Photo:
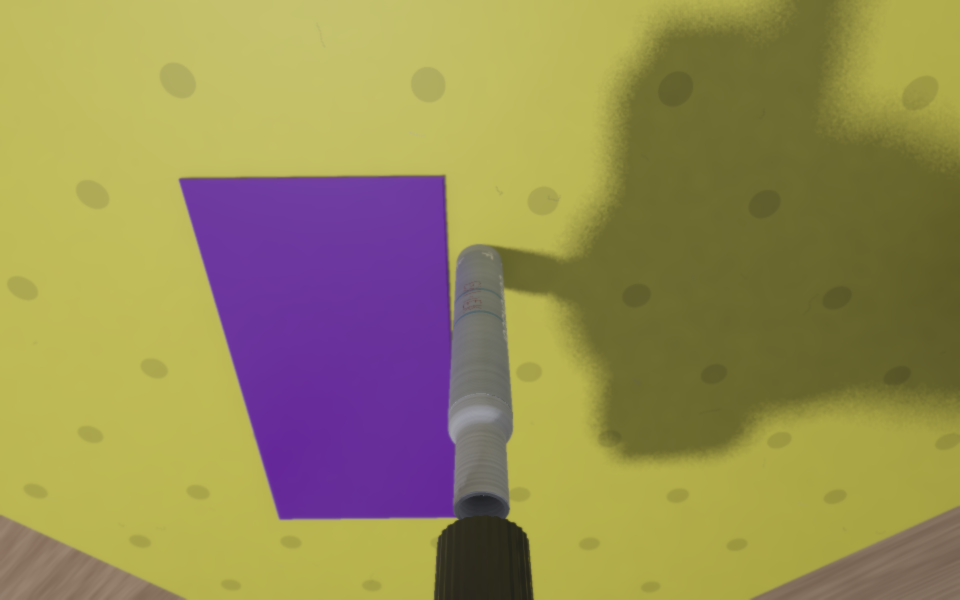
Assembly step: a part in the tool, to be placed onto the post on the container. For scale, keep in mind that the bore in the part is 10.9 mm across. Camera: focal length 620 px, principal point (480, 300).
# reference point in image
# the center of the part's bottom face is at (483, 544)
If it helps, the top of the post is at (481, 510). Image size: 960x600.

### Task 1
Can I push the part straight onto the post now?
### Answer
Yes. It's lined up and straight, so push it straight on.

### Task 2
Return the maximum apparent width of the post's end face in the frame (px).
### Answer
56

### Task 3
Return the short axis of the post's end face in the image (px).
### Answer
36

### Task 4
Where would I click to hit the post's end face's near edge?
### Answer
(481, 491)

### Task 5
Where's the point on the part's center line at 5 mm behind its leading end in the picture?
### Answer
(483, 571)

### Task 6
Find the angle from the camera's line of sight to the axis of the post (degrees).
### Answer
52.5

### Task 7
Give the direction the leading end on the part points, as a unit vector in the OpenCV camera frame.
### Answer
[-0.01, -0.55, 0.83]

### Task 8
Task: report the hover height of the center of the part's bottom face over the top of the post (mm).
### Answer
7

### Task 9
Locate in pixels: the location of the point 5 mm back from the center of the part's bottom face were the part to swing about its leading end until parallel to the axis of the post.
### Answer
(483, 571)

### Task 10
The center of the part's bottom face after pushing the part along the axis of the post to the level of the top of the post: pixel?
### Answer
(482, 510)

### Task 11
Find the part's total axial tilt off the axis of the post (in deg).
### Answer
0.0
